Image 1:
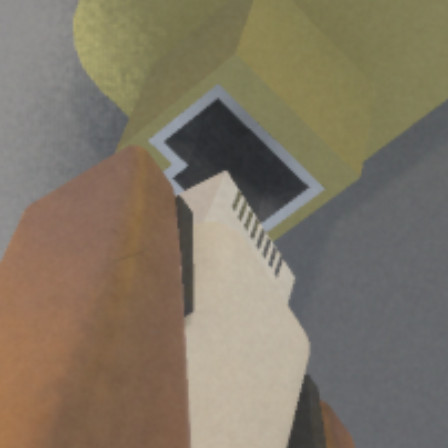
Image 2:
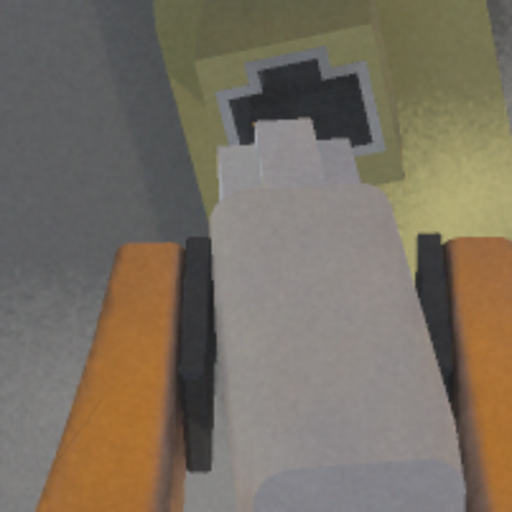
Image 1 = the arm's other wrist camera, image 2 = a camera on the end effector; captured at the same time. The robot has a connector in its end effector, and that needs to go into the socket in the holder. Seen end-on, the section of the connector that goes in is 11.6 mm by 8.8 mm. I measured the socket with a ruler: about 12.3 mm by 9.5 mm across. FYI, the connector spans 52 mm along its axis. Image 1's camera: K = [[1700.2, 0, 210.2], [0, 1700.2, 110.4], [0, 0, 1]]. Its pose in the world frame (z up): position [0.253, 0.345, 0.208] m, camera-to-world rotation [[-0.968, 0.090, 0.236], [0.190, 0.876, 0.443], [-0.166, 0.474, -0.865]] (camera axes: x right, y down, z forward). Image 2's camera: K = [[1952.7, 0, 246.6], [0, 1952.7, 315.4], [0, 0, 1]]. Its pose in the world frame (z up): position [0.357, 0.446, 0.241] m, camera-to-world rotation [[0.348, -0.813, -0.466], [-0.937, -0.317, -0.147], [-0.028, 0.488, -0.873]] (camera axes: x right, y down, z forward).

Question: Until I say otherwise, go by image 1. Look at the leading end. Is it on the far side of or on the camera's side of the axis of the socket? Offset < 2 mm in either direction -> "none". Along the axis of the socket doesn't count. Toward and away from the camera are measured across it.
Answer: none
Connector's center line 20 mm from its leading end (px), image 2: [307, 292]
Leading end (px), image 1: [229, 238]
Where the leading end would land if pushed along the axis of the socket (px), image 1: [247, 175]
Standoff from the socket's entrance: 11.0 mm
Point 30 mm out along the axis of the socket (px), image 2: [299, 271]
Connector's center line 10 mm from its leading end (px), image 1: [209, 291]
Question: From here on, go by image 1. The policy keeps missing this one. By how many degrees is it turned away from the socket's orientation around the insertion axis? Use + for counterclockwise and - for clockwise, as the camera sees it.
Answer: -11.6°
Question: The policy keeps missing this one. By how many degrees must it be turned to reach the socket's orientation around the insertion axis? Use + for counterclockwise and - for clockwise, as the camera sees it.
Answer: 11.6°
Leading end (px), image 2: [283, 174]
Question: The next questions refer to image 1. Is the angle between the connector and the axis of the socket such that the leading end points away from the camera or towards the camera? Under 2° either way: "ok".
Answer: Away
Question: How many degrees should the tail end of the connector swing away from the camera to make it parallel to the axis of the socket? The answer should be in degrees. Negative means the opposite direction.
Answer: +6.7
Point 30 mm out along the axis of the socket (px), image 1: [177, 357]
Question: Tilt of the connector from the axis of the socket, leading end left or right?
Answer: Right
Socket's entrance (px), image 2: [301, 121]
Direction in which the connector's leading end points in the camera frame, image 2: [-0.08, -0.54, 0.84]
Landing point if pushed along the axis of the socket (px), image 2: [284, 124]
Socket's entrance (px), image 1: [236, 164]
